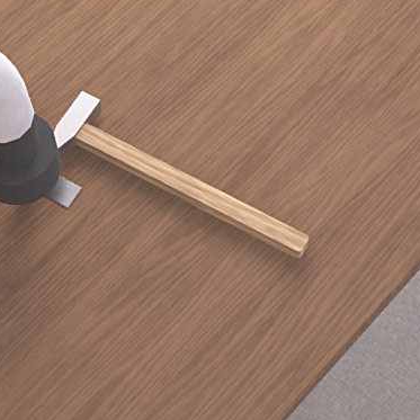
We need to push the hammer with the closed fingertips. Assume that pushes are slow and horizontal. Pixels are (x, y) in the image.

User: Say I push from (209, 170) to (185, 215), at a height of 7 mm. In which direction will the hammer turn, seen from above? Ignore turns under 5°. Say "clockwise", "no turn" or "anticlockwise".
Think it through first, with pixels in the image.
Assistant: In the image, it goes mostly down.
The center of mass is at (92, 136).
The push's line passes right of the center of mass.
Pushing down, right of the center of mass, turns it clockwise.
Answer: clockwise
